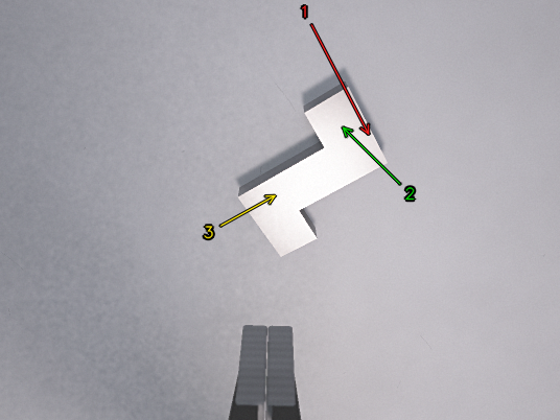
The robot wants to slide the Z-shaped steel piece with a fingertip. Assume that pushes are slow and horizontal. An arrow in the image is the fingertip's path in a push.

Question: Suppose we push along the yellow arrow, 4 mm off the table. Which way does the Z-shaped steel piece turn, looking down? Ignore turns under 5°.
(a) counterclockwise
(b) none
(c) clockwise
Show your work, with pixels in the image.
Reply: The push goes from [220, 225] to [274, 195].
In the image, it goes mostly right.
The center of mass is at [310, 175].
The push's line passes through the center of mass.
Pushing right, through the center of mass, slides it with almost no turn.
Answer: b
